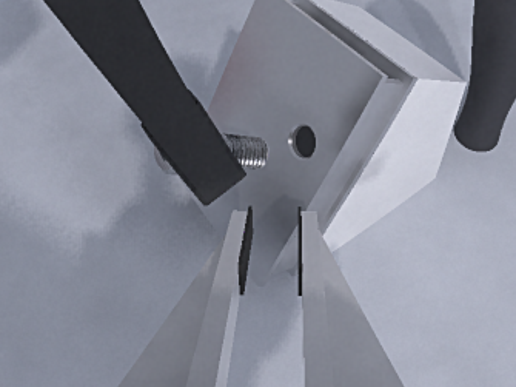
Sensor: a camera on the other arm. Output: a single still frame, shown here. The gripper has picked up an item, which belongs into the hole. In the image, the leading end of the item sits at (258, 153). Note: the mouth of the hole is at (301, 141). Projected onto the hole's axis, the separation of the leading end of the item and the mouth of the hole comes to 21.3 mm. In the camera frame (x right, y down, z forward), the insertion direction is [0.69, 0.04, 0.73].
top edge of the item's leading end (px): (259, 137)
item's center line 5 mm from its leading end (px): (246, 152)
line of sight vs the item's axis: 48.6°
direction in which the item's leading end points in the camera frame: [0.70, 0.16, 0.70]
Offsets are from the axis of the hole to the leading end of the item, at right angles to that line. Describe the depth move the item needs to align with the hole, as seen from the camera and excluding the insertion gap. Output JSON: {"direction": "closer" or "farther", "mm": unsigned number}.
{"direction": "farther", "mm": 2}
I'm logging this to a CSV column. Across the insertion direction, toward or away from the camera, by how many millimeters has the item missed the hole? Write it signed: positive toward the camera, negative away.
2
